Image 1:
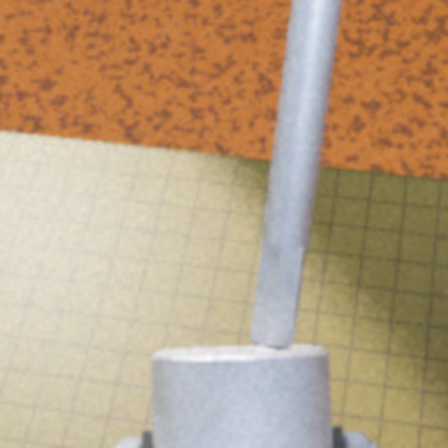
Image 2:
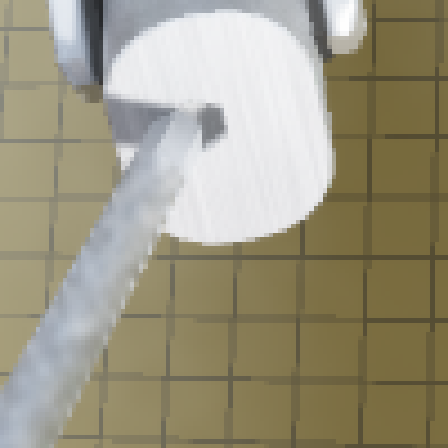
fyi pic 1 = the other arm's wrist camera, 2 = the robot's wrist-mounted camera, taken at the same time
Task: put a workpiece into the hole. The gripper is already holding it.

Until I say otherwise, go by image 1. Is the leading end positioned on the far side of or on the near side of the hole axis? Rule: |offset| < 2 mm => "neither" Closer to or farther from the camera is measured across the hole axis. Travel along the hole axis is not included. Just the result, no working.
neither
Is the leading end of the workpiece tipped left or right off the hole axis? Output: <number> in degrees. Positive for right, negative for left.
-9
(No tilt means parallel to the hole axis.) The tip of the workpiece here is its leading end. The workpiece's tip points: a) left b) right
a
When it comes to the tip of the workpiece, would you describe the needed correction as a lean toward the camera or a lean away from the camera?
Toward
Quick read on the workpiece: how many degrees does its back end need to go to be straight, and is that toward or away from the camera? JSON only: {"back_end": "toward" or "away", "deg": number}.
{"back_end": "away", "deg": 17}
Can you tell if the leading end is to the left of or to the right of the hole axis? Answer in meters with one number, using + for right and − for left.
0.001
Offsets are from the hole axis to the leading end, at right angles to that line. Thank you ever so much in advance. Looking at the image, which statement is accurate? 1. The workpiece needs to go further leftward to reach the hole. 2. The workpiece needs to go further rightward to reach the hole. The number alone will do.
1
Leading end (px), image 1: (271, 342)
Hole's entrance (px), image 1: (257, 350)
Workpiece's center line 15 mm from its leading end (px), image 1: (292, 188)
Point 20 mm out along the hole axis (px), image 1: (250, 140)
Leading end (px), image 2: (177, 135)
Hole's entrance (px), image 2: (195, 126)
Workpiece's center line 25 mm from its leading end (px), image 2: (112, 259)
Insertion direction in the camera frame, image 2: [0.10, -0.62, 0.77]
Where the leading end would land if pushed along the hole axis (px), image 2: (177, 129)
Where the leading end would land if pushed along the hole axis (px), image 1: (272, 350)
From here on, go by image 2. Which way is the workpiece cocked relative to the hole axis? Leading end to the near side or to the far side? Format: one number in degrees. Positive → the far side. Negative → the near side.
16
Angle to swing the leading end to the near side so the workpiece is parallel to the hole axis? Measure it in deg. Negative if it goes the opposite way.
16
